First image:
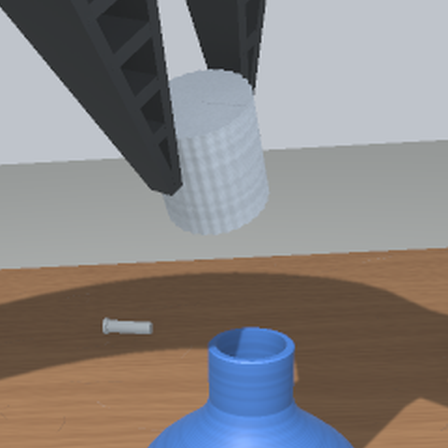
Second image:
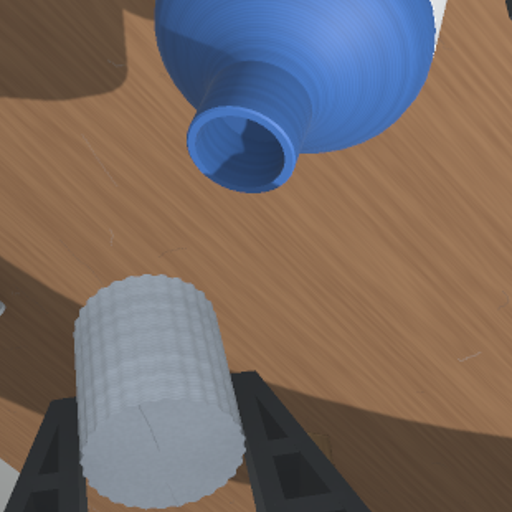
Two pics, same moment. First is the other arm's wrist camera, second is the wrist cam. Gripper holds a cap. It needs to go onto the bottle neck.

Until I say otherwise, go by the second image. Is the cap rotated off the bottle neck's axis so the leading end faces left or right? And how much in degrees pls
22° left

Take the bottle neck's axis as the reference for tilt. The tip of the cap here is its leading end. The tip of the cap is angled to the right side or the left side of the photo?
It is angled to the left side.

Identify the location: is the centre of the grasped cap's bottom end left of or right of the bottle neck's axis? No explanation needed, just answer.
left

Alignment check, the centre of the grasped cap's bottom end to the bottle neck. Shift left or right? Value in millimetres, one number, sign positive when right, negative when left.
2.9

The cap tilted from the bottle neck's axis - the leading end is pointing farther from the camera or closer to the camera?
farther

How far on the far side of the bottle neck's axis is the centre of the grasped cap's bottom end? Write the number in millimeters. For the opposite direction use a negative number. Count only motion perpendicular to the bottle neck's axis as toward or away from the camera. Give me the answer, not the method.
19.0

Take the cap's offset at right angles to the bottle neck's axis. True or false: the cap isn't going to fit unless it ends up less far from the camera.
True

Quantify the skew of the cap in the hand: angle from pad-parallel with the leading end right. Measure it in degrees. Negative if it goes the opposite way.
0
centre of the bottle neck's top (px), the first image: (250, 343)
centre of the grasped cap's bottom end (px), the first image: (217, 199)
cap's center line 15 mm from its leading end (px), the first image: (206, 152)
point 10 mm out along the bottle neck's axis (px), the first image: (251, 306)
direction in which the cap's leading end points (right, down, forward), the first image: [0.26, 0.63, 0.73]
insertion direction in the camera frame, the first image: [0.06, 0.91, 0.41]
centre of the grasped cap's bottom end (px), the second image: (145, 329)
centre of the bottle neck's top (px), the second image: (239, 152)
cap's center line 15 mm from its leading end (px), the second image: (154, 390)
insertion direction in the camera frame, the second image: [0.33, -0.67, 0.66]
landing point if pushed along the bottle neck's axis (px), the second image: (199, 208)
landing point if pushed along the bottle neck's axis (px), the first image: (219, 317)
